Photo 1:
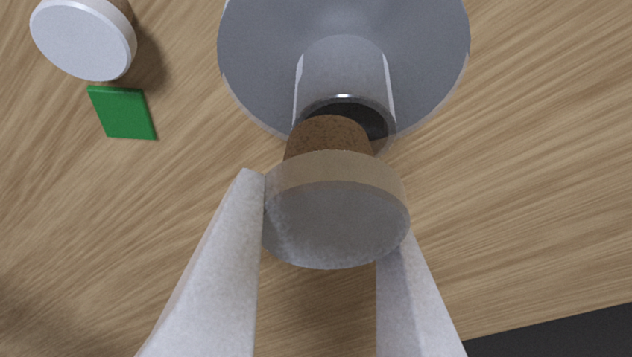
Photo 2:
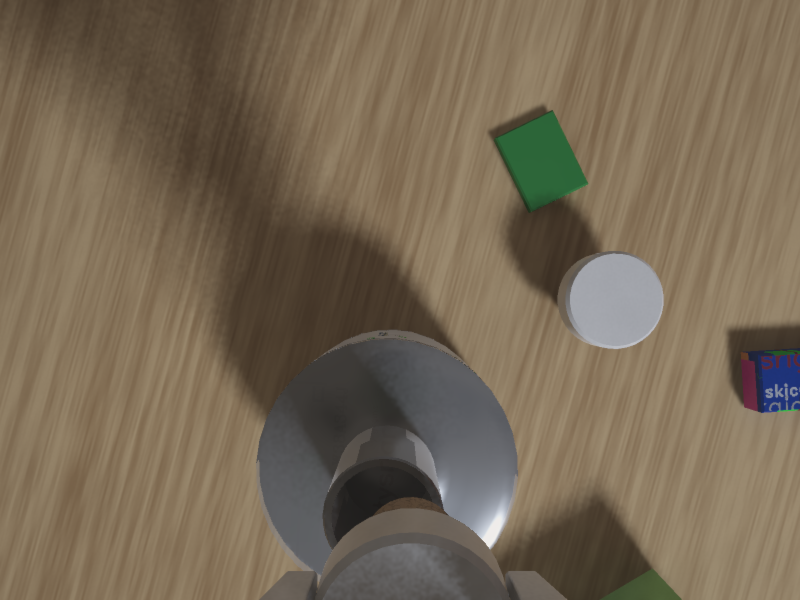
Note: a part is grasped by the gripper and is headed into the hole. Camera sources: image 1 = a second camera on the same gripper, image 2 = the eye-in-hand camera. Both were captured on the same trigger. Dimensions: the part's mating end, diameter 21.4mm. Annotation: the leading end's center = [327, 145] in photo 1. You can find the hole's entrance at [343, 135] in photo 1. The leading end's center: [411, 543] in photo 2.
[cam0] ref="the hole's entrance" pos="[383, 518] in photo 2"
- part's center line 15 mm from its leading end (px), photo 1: [330, 197]
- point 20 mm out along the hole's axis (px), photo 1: [346, 202]
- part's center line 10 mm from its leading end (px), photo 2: [411, 576]
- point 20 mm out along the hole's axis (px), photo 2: [378, 576]
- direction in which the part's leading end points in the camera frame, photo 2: [0.02, -0.04, 1.00]
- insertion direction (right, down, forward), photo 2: [0.00, 0.00, 1.00]
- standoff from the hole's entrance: 7.0 mm
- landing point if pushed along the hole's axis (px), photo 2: [410, 525]
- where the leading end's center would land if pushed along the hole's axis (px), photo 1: [327, 123]
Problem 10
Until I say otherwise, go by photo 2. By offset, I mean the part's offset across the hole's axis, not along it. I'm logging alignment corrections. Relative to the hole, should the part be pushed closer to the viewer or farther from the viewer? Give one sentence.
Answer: It should be pushed closer to the viewer.
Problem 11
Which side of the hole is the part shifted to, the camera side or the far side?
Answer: The far side, 1.4 mm.
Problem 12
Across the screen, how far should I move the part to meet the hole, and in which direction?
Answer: 5.6 mm to the left
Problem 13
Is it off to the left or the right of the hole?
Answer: right
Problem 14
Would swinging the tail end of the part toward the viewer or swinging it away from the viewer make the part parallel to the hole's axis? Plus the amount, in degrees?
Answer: 2 degrees toward
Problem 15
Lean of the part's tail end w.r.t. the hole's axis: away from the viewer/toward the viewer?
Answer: away
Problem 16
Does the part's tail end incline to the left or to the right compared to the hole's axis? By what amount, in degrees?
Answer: 1 degree left
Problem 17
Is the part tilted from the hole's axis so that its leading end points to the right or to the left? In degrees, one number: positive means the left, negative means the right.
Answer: -1
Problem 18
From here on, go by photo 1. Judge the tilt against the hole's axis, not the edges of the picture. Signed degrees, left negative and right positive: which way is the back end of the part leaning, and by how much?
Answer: +2°
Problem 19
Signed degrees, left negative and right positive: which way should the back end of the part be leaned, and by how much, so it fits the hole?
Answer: -2°
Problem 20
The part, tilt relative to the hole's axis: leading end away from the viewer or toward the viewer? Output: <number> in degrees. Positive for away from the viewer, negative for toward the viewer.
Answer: +1
